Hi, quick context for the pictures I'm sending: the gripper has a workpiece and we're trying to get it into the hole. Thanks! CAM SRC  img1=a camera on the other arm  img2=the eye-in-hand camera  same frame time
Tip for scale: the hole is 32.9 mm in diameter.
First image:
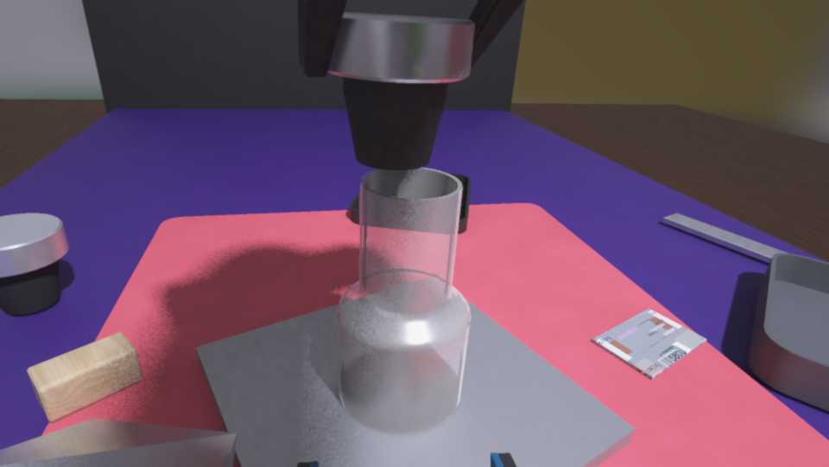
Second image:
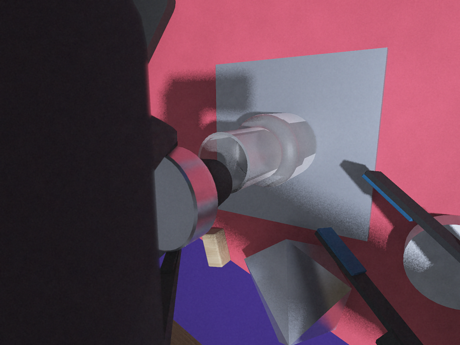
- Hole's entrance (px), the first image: (411, 181)
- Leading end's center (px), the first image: (392, 159)
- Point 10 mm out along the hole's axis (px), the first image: (412, 154)
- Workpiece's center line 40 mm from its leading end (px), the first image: (397, 28)
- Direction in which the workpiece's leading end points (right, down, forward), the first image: [-0.06, 0.90, 0.43]
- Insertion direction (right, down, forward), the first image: [-0.06, 0.90, 0.43]
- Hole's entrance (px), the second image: (222, 163)
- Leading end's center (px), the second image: (213, 181)
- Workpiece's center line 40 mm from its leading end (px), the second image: (160, 200)
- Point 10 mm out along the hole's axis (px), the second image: (212, 166)
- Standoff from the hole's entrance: 9 mm
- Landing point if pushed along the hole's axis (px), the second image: (223, 177)
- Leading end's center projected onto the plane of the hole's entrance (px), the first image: (391, 185)
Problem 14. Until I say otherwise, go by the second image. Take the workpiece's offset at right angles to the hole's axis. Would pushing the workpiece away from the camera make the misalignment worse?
Yes
